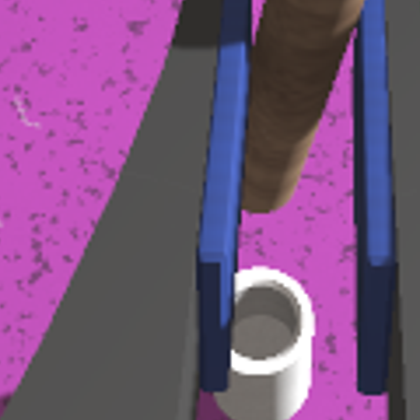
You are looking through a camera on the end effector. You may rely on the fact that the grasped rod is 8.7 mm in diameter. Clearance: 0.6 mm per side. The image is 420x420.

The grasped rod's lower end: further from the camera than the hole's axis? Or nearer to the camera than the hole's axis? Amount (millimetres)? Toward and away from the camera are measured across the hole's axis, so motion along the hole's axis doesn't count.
4.4 mm further
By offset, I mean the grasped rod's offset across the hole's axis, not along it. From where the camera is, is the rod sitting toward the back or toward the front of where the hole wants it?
back
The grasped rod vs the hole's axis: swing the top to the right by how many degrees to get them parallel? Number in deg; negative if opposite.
-8
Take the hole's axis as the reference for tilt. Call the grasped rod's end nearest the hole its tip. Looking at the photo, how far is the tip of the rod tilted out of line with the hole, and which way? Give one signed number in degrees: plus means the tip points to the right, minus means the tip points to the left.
-8°
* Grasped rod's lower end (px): (258, 177)
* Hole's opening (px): (258, 320)
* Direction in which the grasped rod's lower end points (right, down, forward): [-0.17, 0.58, 0.80]
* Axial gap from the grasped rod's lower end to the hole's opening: 34.3 mm
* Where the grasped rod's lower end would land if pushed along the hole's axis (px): (261, 287)
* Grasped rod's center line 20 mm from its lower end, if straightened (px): (256, 94)
